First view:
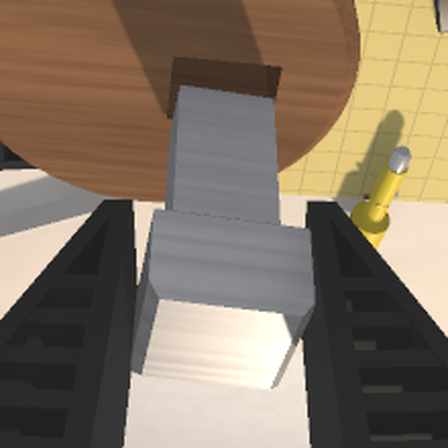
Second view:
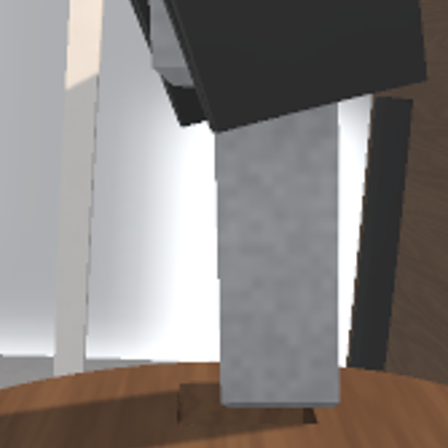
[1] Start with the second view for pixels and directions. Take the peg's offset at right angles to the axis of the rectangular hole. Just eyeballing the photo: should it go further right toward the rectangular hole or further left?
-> It should go further left.

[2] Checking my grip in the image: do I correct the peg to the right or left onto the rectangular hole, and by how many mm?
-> Left, 2.2 mm
